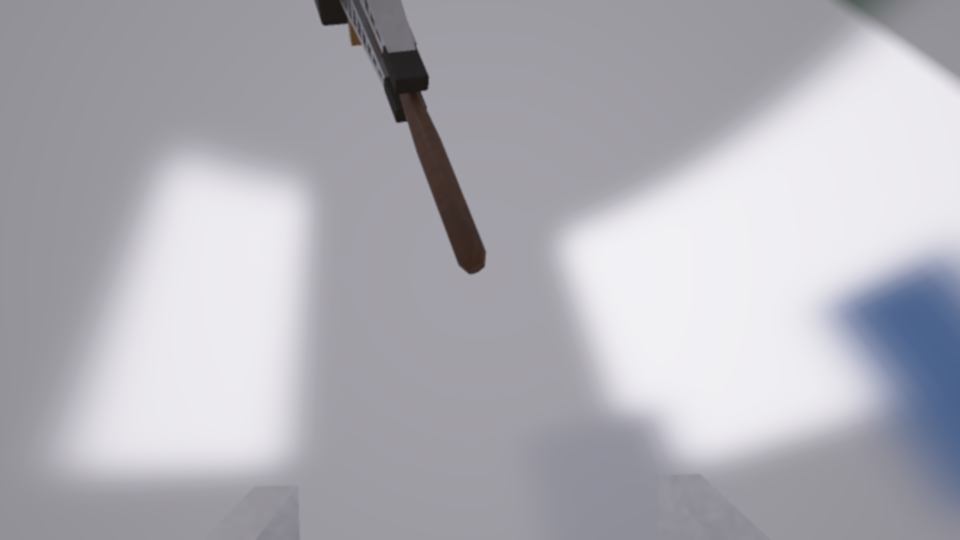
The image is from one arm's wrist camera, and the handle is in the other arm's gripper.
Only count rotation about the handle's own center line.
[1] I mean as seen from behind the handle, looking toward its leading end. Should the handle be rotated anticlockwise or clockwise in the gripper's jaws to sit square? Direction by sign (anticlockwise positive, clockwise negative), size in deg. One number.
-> -28
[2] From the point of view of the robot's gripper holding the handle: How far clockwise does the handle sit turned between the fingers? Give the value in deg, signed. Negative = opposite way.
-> -28
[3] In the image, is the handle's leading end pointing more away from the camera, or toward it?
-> toward
